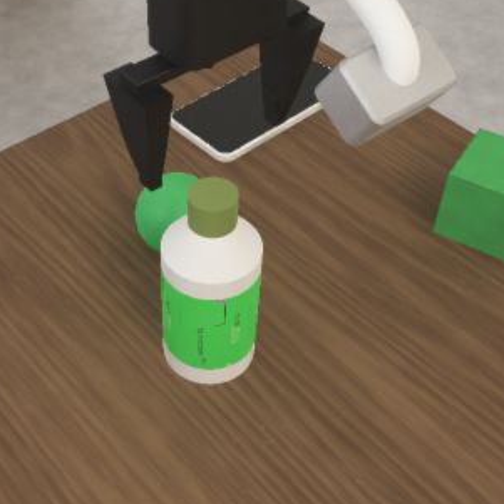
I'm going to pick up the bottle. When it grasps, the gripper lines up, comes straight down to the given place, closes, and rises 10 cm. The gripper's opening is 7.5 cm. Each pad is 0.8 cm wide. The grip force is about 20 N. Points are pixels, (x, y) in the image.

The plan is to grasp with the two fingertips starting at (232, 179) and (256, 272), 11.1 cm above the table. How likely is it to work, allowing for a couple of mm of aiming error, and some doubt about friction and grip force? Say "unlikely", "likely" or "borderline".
borderline
